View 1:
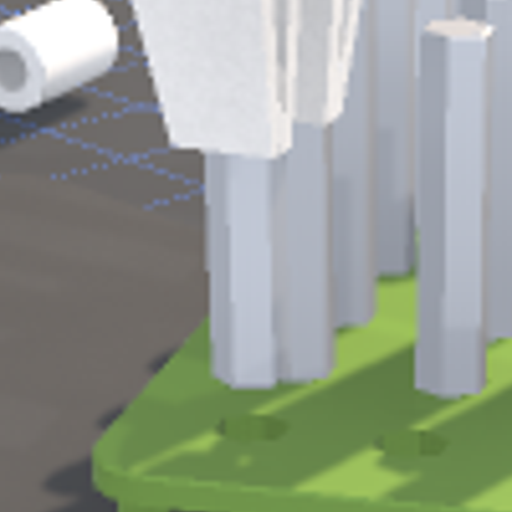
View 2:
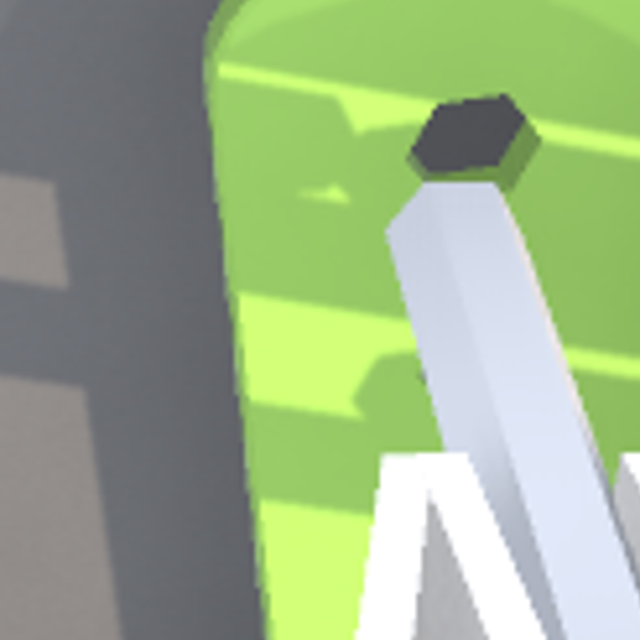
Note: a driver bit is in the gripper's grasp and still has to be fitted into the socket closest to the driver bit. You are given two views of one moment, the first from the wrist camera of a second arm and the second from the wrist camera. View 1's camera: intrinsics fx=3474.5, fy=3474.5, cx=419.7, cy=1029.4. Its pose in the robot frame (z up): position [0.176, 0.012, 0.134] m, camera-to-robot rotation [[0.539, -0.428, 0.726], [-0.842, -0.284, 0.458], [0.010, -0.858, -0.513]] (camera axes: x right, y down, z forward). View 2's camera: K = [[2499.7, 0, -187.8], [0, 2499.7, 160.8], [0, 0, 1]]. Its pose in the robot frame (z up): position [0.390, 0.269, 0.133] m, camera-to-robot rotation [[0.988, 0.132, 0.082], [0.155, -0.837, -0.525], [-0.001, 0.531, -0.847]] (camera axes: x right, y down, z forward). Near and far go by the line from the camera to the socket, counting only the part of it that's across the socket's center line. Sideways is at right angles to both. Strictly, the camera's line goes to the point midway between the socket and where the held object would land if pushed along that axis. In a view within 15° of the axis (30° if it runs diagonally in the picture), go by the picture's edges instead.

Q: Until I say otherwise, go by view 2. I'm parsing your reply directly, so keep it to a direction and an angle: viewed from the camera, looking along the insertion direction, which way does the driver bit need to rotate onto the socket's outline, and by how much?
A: counterclockwise 9.5°
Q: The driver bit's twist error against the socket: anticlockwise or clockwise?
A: The twist error is clockwise.
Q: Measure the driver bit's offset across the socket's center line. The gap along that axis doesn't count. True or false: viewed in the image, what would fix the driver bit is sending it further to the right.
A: True
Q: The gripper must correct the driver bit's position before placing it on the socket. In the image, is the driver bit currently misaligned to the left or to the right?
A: To the left
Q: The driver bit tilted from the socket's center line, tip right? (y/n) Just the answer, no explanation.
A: yes
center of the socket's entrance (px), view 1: x=252, y=428
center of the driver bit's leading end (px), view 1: x=251, y=377
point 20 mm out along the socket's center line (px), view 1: x=249, y=229
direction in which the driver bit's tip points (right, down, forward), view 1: [0.00, 0.84, 0.55]
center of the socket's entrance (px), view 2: x=473, y=149
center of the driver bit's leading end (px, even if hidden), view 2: x=451, y=226
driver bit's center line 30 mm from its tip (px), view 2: x=564, y=586
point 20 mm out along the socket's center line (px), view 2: x=560, y=354
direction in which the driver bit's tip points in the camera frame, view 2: [0.04, -0.53, 0.84]
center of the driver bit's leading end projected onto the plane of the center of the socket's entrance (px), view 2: x=428, y=167
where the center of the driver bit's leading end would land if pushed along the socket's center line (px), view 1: x=252, y=438
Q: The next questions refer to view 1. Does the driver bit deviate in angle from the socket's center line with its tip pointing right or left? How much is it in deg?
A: right, 0.8 degrees
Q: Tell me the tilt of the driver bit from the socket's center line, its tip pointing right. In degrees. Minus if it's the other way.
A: 0.8
